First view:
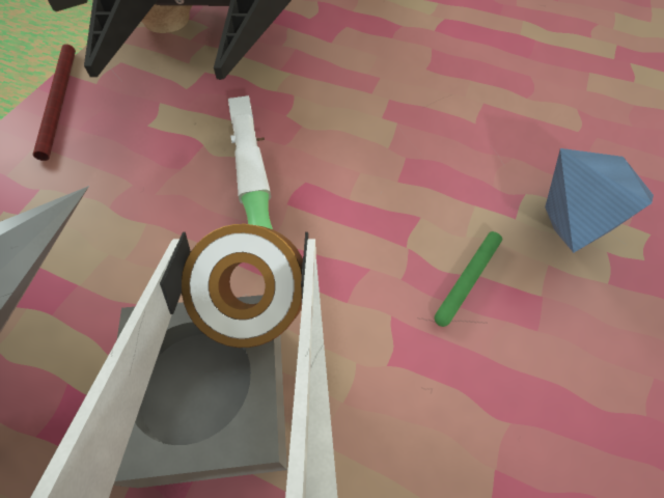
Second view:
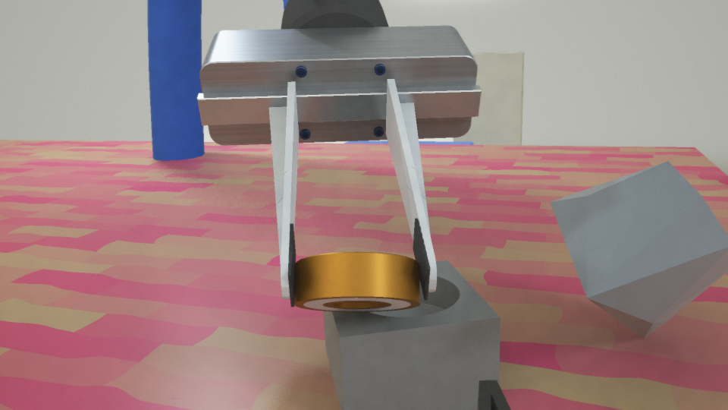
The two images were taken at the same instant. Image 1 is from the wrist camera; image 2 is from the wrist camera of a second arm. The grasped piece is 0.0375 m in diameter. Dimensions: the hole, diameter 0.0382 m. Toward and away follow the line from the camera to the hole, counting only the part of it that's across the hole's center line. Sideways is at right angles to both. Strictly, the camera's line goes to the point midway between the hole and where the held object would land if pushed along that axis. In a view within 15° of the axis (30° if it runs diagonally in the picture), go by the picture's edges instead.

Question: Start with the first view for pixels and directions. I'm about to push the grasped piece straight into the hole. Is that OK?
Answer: No. Swing the grasped piece's rear end 21° right and 25° away from the camera, pivoting on its leading end. Move the grasped piece 31.3 mm left and 13.8 mm towards the camera. Then push it straight in.
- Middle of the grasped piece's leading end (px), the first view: [251, 282]
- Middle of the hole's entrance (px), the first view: [189, 379]
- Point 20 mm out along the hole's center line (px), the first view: [170, 360]
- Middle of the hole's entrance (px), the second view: [404, 292]
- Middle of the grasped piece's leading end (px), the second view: [357, 305]
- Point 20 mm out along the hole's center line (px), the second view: [403, 238]
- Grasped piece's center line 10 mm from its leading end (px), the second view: [357, 271]
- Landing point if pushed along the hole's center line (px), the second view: [358, 335]
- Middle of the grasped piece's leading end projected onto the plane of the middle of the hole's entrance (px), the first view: [255, 295]
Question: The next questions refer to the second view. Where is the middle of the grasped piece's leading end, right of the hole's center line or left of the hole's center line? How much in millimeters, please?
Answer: Left, 15.5 mm
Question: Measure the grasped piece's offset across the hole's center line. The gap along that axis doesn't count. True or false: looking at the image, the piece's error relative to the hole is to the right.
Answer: False
